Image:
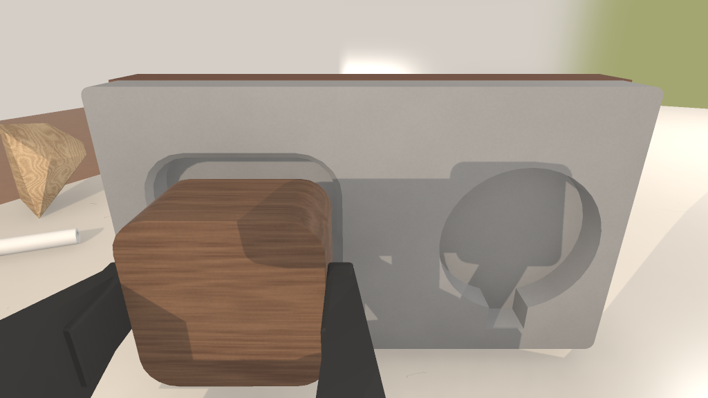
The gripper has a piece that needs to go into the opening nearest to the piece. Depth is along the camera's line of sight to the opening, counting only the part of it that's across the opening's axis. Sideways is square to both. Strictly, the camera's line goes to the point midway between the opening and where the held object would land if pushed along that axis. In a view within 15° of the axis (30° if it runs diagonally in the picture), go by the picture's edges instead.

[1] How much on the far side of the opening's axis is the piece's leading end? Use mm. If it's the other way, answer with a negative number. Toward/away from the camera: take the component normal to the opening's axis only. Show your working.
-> Leading end at (253, 253), opening at (248, 243)
Gap along the axis ≈ 2.3 mm
Pushed straight in, it lands at (254, 249)
Its miss has a component of 3.2 px away from the camera
Scale that way ≈ 2.51 px/mm
Offset = 3.2 / 2.51 = 1.3 mm
Answer: 1.3
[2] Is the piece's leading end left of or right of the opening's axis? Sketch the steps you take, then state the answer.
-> Leading end at (253, 253), opening at (248, 243)
Gap along the axis ≈ 2.3 mm
Pushed straight in, it lands at (254, 249)
Its miss has a component of 8.0 px right
Scale that way ≈ 2.94 px/mm
Offset = 8.0 / 2.94 = 2.7 mm
Answer: Right
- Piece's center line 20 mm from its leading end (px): (238, 287)
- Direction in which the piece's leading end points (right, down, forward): [0.00, -0.38, 0.93]
